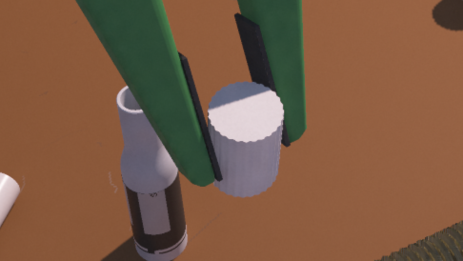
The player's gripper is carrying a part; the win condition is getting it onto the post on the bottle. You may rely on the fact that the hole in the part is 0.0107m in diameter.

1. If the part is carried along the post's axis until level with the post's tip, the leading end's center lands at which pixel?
(243, 174)

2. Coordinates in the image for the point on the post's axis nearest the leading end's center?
(136, 90)

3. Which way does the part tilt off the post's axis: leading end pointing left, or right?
left

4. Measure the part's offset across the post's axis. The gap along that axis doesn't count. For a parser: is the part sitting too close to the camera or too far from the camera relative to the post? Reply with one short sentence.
It is too close to the camera.

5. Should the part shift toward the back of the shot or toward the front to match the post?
Toward the back

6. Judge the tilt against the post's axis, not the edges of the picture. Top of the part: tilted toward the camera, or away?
Toward

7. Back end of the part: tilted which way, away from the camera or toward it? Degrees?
Toward the camera, 6°

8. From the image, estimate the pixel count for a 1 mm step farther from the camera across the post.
3.0

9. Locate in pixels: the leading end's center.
(242, 167)

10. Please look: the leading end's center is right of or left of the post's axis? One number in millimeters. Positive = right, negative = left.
22.0

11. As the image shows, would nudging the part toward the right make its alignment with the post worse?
Yes

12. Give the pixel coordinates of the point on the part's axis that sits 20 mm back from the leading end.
(245, 112)

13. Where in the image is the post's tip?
(137, 97)

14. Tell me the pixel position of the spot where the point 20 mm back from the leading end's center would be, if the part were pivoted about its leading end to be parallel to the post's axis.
(237, 105)
